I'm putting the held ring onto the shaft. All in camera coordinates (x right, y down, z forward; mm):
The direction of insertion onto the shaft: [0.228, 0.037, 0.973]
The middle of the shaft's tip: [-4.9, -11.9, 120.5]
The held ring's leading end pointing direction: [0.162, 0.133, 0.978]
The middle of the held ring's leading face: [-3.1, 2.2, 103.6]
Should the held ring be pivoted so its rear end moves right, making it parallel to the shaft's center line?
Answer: No

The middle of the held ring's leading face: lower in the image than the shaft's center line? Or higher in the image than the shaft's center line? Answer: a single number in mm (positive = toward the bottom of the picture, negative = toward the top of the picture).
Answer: 14.8

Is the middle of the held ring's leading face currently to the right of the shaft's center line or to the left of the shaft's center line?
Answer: Right

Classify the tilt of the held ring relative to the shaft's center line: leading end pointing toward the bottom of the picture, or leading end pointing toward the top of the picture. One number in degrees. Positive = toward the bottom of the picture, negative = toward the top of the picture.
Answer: 6
